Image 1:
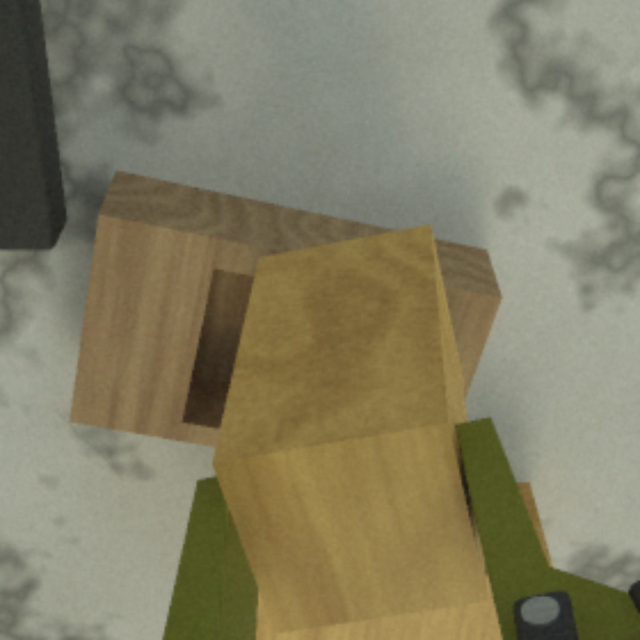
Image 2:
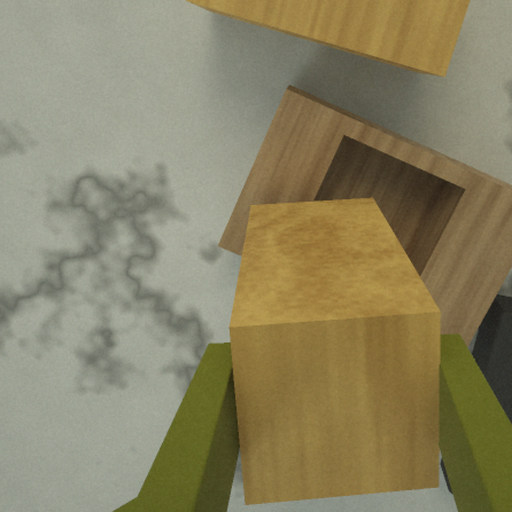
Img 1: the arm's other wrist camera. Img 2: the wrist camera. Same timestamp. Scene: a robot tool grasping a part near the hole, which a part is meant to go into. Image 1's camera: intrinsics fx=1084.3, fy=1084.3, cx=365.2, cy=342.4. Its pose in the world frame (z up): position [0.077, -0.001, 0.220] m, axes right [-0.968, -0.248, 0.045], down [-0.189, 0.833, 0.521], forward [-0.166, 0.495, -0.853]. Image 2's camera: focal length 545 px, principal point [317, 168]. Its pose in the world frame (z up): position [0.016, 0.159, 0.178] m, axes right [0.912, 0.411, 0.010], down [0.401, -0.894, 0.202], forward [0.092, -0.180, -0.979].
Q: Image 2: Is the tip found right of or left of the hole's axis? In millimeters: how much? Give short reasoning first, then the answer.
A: Tip at [315, 258], hole at [376, 221]
Gap along the axis ≈ 2.8 mm
Pushed straight in, it lands at [315, 254]
Its miss has a component of 66.3 px left
Scale that way ≈ 3.34 px/mm
Offset = 66.3 / 3.34 = 19.9 mm
Final answer: 19.9 mm left

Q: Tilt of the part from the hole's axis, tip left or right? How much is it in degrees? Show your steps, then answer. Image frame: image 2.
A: Tip at [315, 258]
50 mm back along its center line: [330, 351]
If it were straight, that would be at [316, 346]
The difference has a component of 12.4 px right
At about 4.83 px/mm, that's 12.4 / 4.83 = 2.6 mm
Its back end leans asin(2.6 / 50) = 3° that way, so its tip points left
Final answer: 3° left

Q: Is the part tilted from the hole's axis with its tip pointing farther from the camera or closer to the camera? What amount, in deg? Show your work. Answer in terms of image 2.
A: If it were straight, the part would be seen about 21° from end-on
It's seen about 23° from end-on
Its back end leans 23 - 21 = 2° farther from the camera, so its tip points closer to the camera
Final answer: 2° closer

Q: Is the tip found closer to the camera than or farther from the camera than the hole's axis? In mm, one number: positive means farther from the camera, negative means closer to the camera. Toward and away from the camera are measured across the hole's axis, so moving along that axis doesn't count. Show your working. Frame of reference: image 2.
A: Image 2: tip at [315, 258], hole at [376, 221]
Image 1: tip at [363, 316], hole at [288, 365]
Let g be the gap along the axis, d the offset away from image 2's camera, and s the offset to the right in image 2
s ≈ -19.8 mm
In image 2 it looks 3.8 mm out along the axis: 0.32 g + 0.93 d + 0.18 s = 3.8
In image 1 it looks -10.6 mm out along the axis: 0.54 g - 0.77 d + 0.34 s = -10.6
Solving: g = 2.8 mm, d = 7.0 mm
Final answer: 7.0

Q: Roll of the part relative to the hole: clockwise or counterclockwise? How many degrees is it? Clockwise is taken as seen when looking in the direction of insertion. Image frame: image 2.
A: 27° counterclockwise

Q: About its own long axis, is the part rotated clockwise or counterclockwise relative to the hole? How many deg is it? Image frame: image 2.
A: 27° counterclockwise
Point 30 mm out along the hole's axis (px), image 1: [285, 449]
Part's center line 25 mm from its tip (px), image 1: [361, 381]
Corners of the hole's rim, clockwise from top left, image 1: [213, 268], [400, 305], [354, 453], [181, 422]
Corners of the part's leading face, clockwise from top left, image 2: [251, 205], [372, 197], [375, 308], [259, 316]
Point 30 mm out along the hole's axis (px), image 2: [390, 258]
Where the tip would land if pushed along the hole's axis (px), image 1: [362, 309]

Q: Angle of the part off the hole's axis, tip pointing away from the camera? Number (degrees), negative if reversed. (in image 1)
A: 1
